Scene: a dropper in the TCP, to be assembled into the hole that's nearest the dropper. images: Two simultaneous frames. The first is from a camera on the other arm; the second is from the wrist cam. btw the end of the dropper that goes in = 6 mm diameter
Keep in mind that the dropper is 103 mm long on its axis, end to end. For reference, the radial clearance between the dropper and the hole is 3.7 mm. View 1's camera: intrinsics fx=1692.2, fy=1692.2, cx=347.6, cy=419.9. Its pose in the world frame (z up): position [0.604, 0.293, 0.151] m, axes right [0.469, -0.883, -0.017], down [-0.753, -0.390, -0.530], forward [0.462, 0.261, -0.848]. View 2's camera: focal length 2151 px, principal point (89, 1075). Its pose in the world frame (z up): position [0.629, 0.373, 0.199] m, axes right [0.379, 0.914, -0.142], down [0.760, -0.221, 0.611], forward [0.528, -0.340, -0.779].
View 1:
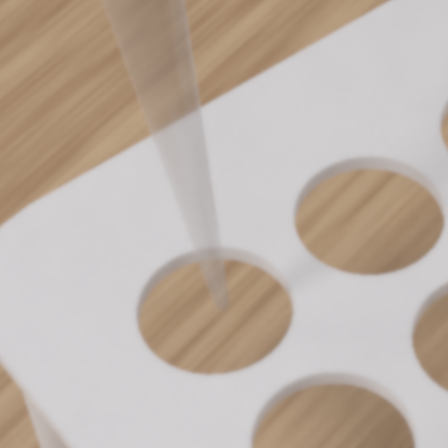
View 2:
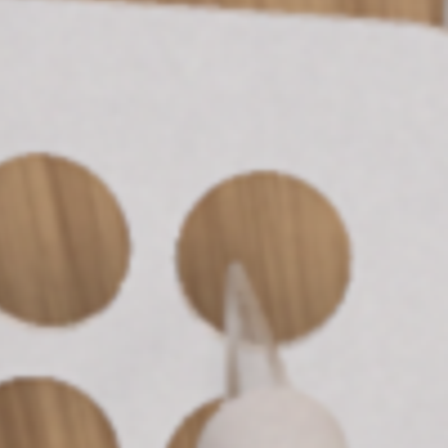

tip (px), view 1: (222, 304)
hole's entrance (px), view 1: (215, 309)
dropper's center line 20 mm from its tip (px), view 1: (175, 122)
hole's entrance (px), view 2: (262, 264)
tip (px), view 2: (235, 270)
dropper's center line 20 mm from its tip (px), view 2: (253, 367)
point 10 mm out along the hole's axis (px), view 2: (251, 308)
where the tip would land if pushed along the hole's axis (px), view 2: (238, 258)
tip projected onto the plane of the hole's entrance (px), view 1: (224, 324)
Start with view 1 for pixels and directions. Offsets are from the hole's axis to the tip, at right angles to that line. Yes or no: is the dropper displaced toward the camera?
Yes
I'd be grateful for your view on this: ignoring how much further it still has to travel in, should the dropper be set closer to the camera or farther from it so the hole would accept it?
farther
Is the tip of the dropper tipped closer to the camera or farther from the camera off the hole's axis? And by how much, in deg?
7.2 deg closer
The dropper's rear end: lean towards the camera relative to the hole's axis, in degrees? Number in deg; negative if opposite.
-7.2
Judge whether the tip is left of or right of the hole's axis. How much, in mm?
1 mm right
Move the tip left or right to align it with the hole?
left
